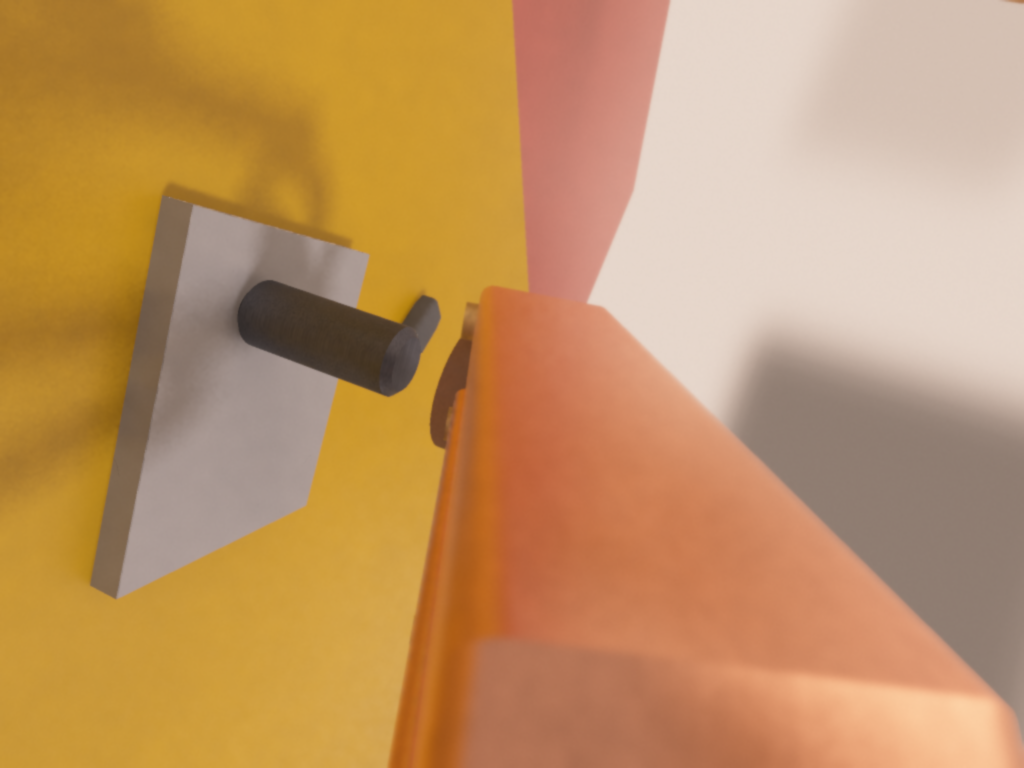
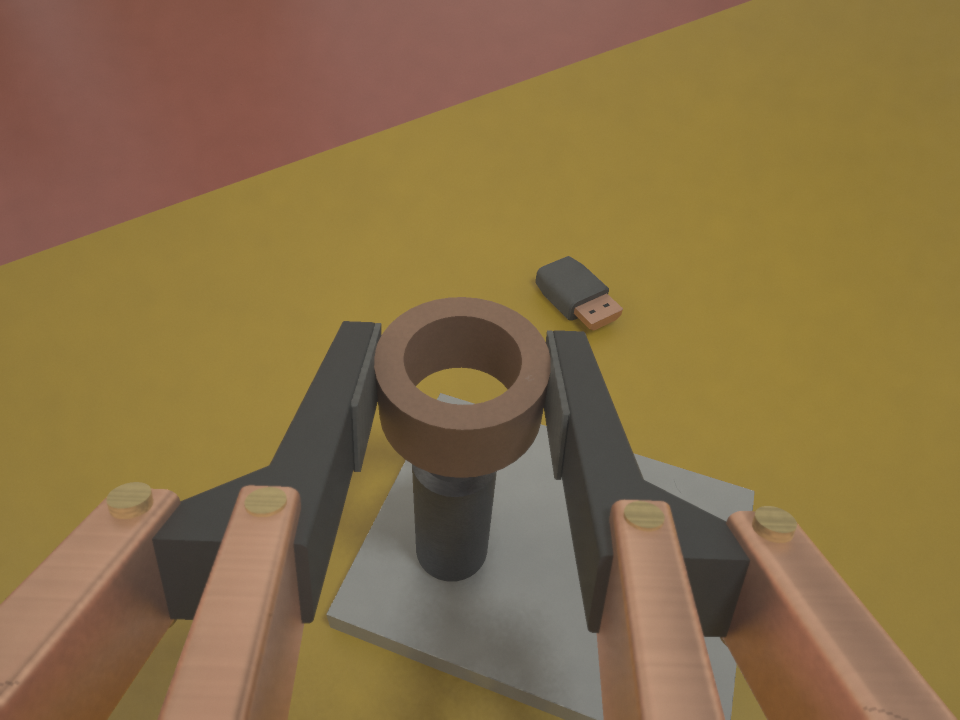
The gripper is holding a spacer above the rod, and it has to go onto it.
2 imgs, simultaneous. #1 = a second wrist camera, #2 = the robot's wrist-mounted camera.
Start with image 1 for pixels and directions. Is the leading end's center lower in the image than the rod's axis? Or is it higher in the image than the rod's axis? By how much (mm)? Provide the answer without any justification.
Lower, 0.3 mm

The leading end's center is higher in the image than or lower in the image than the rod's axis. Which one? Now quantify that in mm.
Lower, 0.3 mm

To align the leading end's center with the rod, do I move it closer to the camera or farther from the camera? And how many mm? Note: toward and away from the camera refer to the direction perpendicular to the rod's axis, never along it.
Closer, 1.1 mm

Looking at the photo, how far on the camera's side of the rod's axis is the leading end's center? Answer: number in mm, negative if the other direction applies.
-1.1

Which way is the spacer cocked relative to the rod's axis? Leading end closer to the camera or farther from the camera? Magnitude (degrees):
0°
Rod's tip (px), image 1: (407, 364)
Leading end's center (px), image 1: (460, 385)
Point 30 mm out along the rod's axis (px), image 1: (524, 406)
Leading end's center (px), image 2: (461, 408)
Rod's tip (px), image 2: (455, 453)
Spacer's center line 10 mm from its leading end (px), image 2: (462, 374)
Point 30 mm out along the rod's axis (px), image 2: (458, 353)
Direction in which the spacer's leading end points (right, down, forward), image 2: [-0.05, 0.66, 0.75]
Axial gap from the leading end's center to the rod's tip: 13.7 mm
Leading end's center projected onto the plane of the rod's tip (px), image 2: (459, 450)
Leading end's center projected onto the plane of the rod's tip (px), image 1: (408, 366)
